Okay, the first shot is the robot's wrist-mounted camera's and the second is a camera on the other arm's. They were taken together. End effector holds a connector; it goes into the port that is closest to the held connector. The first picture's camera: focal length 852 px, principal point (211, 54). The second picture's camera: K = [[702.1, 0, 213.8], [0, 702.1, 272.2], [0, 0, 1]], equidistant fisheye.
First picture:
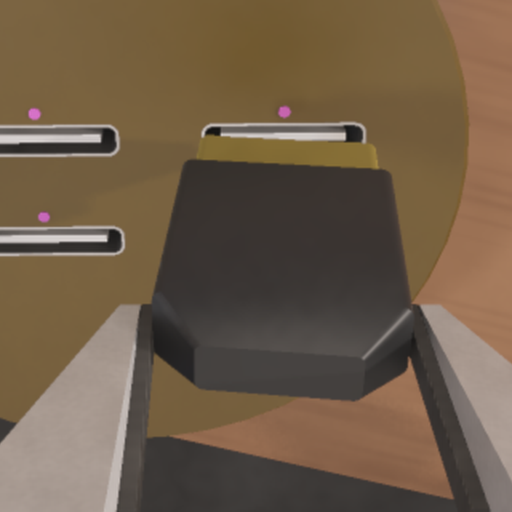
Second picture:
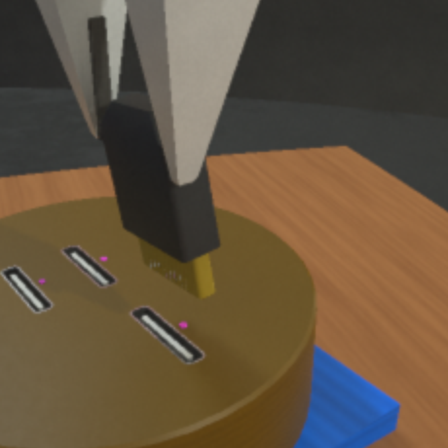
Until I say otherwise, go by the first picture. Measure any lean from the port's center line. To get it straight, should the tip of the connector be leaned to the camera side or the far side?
Lean it 4° to the far side.

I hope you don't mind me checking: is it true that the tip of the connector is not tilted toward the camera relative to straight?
No

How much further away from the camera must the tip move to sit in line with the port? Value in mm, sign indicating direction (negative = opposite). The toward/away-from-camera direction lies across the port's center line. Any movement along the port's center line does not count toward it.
+5.3

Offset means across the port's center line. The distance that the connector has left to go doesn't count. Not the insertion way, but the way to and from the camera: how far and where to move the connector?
5.3 mm farther from the camera

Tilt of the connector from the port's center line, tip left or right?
Right

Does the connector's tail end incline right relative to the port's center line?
No
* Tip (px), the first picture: (286, 151)
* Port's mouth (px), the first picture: (283, 138)
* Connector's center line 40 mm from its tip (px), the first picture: (279, 337)
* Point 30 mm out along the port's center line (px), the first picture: (300, 234)
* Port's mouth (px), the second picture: (165, 333)
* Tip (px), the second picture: (177, 277)
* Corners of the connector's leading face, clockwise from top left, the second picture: (142, 263), (157, 256), (217, 292), (200, 301)
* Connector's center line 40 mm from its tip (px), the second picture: (146, 124)
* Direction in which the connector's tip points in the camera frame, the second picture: [0.15, 0.86, 0.49]
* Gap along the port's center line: 14.6 mm
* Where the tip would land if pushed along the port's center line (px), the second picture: (180, 324)
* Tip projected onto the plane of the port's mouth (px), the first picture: (279, 112)

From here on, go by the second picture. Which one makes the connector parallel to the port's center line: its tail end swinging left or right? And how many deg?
Right, 7 deg

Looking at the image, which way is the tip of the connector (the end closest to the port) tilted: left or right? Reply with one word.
right
